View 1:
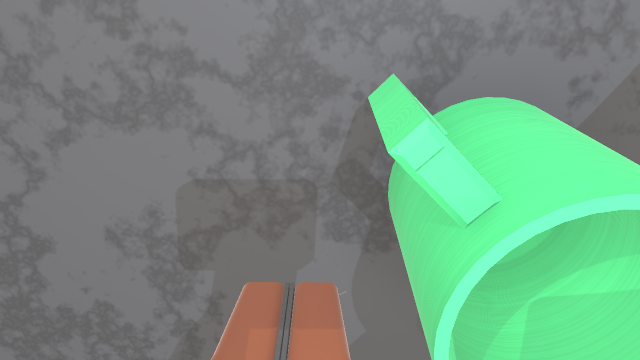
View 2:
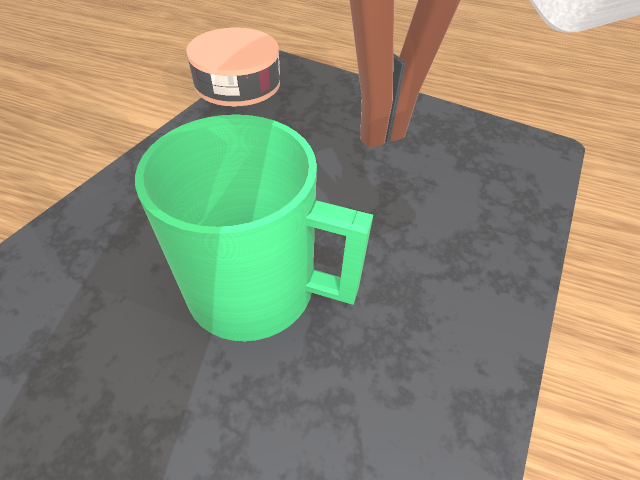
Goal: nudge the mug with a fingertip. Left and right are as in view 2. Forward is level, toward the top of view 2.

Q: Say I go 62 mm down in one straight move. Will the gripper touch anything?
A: No.
